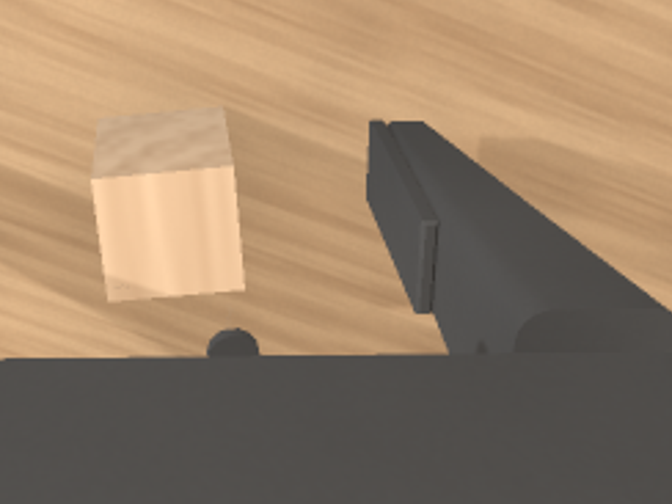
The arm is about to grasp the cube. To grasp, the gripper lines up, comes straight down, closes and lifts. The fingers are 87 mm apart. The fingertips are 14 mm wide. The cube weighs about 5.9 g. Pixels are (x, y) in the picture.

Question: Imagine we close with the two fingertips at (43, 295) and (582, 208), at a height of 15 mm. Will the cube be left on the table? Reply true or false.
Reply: true
